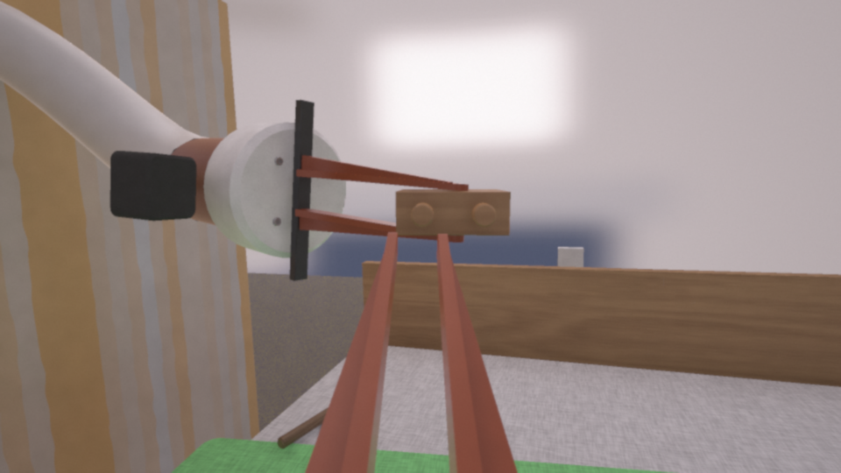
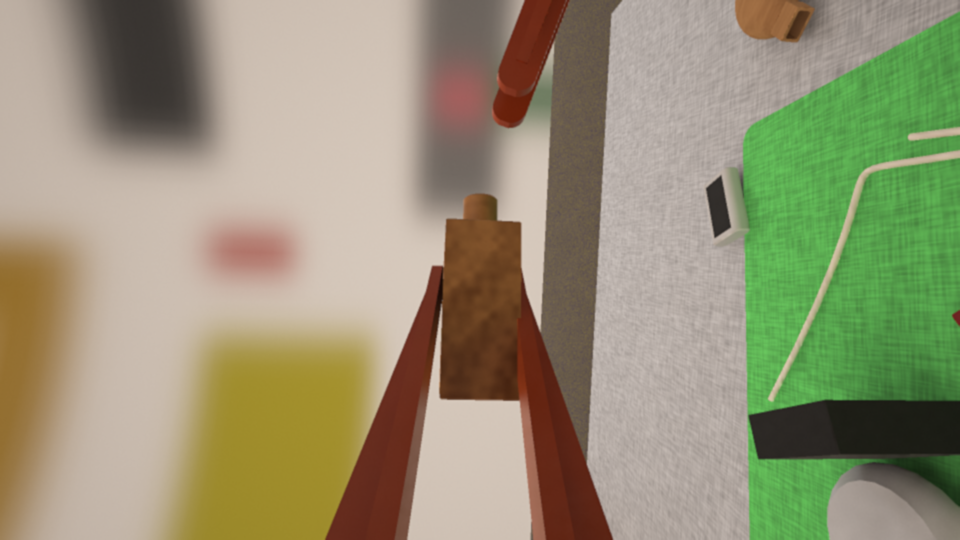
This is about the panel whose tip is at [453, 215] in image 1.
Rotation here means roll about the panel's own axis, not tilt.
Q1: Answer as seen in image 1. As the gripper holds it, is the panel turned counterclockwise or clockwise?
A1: Counterclockwise
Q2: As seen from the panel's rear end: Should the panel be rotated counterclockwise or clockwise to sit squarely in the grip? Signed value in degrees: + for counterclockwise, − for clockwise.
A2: 4.2
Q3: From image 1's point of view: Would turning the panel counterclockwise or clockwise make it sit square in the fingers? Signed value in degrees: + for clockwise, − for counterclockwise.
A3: 4.2
